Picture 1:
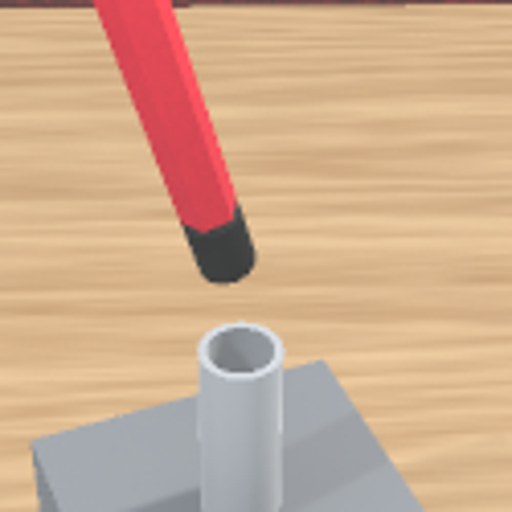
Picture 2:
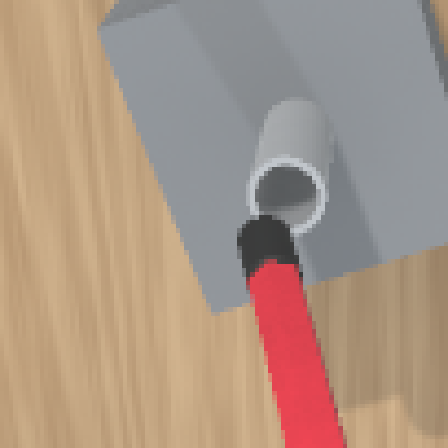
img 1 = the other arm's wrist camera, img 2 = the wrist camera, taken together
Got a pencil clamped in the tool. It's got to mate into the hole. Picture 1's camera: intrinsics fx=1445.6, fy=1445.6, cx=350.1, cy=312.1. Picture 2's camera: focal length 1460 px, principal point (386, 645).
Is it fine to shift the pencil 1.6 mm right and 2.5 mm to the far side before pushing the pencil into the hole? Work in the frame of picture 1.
Not yet. That move goes the wrong way. Tilt the pencil's back end 13° right and 13° to the far side, pivoting on its leading end. Move the pencil 1.6 mm right and 2.5 mm to the near side. Then slide it straight in.
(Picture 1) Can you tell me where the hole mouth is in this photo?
(240, 350)
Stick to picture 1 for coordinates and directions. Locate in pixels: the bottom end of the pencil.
(229, 265)
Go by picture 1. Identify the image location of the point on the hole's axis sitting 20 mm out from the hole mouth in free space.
(241, 235)
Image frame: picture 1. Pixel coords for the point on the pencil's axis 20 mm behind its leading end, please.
(192, 165)
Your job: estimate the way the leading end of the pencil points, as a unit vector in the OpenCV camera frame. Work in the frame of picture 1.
[0.16, 0.59, 0.79]
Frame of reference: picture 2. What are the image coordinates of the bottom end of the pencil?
(263, 236)
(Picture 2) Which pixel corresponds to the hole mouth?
(286, 196)
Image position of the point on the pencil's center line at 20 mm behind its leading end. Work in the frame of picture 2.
(284, 319)
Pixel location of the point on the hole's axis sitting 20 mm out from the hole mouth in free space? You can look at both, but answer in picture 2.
(278, 243)
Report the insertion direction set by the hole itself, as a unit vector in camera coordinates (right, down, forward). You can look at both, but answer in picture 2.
[0.00, -0.58, 0.82]
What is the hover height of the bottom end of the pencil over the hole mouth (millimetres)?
13.1 mm
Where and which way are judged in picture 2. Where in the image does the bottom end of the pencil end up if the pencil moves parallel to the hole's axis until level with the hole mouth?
(269, 205)
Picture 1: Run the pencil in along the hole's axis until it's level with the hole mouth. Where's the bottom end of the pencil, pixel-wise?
(229, 338)
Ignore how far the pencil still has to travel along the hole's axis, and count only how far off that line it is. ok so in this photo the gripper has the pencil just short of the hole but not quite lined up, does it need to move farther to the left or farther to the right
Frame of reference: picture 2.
farther to the right
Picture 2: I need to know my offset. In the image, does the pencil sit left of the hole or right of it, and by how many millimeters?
Left of it, 2.2 mm
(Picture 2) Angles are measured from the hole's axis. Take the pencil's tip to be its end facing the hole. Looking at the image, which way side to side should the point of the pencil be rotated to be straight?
Right
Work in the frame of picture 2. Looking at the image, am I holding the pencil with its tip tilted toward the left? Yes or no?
Yes
